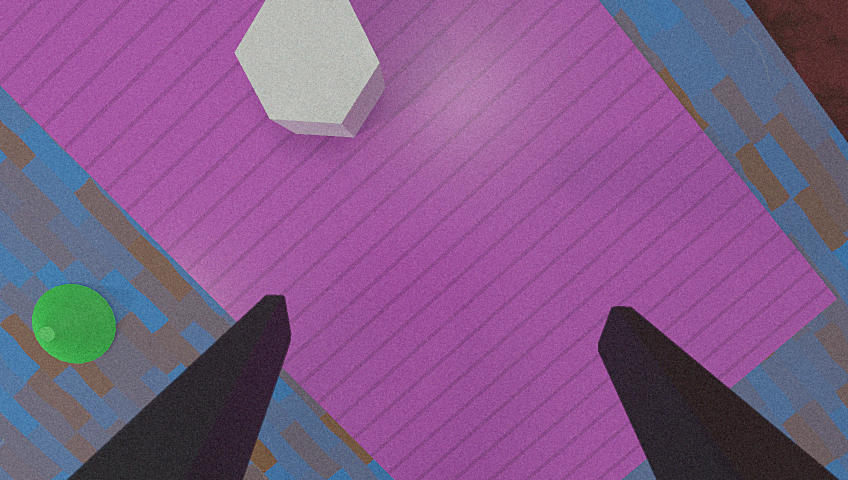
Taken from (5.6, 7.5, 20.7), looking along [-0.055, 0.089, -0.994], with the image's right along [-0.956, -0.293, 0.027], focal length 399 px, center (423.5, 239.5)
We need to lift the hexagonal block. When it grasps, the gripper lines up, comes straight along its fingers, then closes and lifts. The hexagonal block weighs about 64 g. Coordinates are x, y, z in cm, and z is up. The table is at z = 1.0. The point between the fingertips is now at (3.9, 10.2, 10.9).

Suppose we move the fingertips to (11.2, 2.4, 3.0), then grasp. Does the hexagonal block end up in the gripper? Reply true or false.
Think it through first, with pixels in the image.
Open fingertips: (225, 38) and (415, 48)
Their height above the table: 2.0 cm
Way in: clear.
The fingers overlap it by 2.1 cm from their tips.
Width at the pads: 5.5 cm
Once gripped, the pads press on it head-on.
Weight: about 64 g
Center of mass: (318, 72)
The pads can hold that.
Answer: true
